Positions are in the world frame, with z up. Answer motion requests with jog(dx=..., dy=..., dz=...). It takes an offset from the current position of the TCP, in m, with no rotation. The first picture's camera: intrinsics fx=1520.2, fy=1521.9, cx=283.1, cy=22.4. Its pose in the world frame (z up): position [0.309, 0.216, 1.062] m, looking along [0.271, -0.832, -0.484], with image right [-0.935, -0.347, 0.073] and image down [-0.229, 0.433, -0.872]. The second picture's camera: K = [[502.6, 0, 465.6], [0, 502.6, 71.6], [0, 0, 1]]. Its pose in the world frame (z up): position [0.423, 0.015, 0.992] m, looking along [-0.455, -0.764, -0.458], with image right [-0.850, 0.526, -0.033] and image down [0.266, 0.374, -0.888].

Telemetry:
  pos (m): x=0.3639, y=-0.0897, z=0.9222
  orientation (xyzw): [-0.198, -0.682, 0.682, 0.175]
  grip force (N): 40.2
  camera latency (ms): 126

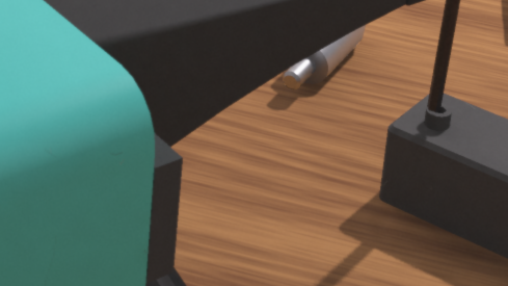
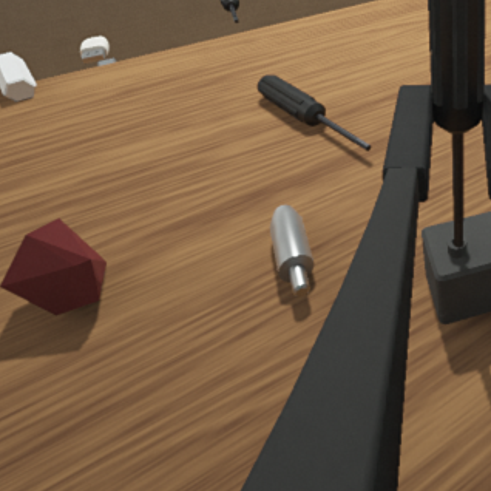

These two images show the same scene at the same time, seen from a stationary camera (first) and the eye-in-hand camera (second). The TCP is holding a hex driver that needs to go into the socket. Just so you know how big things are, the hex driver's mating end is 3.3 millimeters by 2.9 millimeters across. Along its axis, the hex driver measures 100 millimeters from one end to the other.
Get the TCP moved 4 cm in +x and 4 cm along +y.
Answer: jog(dx=0.0400, dy=0.0400, dz=0.0000)

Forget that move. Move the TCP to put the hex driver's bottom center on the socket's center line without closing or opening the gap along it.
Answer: jog(dx=-0.0008, dy=-0.0027, dz=0.0000)
